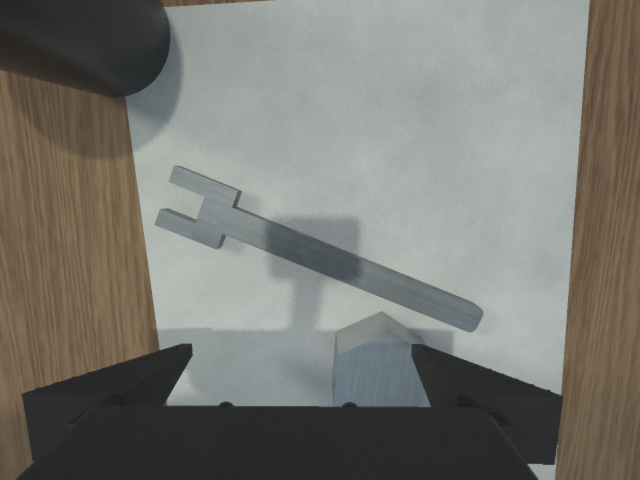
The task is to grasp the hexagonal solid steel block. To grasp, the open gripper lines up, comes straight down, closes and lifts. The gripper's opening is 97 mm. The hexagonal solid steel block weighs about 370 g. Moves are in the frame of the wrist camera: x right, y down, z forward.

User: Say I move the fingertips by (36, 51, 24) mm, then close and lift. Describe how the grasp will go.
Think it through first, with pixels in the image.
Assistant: Open fingertips: (280, 431) and (468, 432)
Their height above the table: 14 mm
Way in: clear.
Between the pads: nothing. They close 4 mm to the side of it.
Answer: The fingers miss it, and close on air.
